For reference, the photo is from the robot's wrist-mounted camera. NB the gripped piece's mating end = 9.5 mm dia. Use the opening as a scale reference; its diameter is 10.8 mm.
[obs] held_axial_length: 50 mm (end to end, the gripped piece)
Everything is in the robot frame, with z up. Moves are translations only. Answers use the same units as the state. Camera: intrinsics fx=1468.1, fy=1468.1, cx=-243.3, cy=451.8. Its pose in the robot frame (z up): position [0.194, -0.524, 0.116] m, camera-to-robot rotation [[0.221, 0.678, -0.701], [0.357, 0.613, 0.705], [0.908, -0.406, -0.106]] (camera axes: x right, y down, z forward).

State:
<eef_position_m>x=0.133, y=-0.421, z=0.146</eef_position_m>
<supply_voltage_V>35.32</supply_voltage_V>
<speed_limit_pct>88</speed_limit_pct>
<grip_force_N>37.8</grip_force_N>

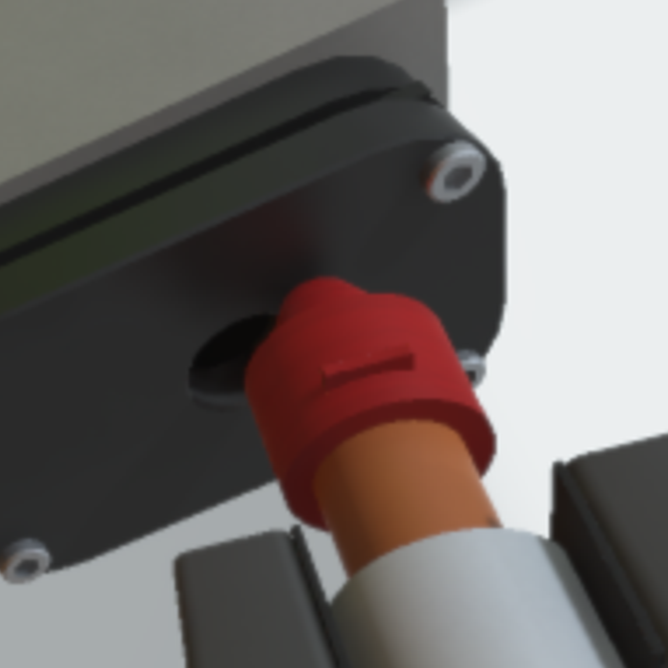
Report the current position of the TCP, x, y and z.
x=0.133, y=-0.421, z=0.146
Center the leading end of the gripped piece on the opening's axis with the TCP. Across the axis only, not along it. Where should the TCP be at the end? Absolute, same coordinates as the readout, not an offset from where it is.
x=0.133, y=-0.415, z=0.139
